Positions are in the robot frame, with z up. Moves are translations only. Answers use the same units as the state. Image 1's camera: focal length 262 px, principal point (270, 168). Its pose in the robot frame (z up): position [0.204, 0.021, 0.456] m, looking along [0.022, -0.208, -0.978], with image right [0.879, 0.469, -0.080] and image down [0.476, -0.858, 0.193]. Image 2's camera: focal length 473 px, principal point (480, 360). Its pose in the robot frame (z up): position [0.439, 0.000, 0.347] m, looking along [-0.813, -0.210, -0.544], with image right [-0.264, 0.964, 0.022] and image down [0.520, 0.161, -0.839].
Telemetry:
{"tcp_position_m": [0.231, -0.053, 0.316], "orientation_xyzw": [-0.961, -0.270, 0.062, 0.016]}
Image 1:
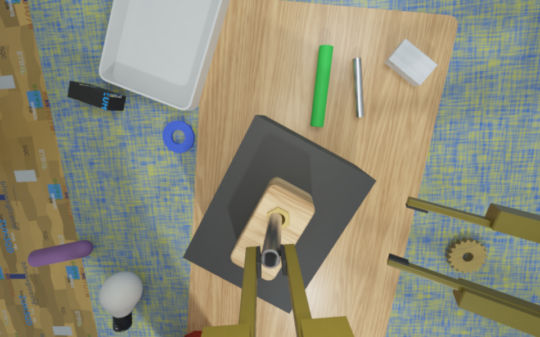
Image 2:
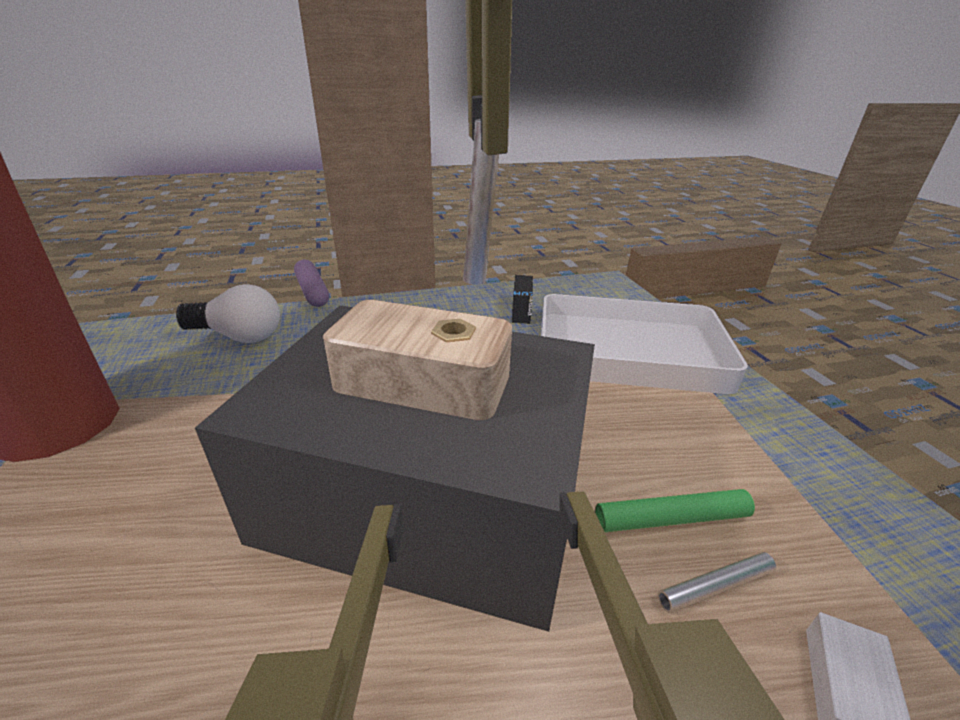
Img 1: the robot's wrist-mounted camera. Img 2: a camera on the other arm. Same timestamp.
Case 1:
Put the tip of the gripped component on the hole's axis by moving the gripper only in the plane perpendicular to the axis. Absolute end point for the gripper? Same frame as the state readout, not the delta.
[0.237, -0.062, 0.316]
